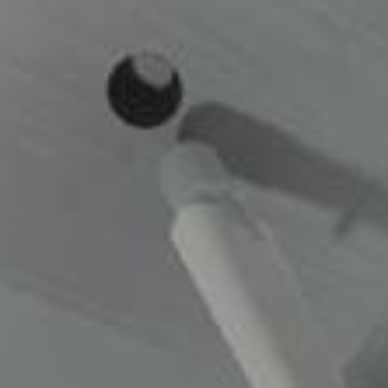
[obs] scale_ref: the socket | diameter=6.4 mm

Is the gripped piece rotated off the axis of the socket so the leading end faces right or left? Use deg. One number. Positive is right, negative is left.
-5

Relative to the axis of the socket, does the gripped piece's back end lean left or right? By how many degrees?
Right, 5°

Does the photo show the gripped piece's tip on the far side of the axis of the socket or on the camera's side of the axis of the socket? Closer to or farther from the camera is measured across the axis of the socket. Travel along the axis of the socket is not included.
Far side

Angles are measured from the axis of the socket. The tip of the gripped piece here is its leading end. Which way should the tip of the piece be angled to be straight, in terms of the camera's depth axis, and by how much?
Away from the camera, 19°

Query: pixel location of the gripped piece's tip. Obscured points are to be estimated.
(187, 167)

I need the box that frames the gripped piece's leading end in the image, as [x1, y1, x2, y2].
[156, 140, 218, 195]

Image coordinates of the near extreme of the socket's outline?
(131, 56)

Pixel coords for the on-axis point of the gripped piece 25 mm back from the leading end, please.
(285, 358)

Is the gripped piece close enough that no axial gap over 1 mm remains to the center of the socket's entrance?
No

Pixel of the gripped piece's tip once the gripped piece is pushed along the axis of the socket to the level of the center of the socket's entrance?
(176, 137)

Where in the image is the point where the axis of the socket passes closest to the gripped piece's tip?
(155, 121)

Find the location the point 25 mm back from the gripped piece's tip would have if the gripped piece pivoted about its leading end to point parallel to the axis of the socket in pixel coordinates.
(231, 284)
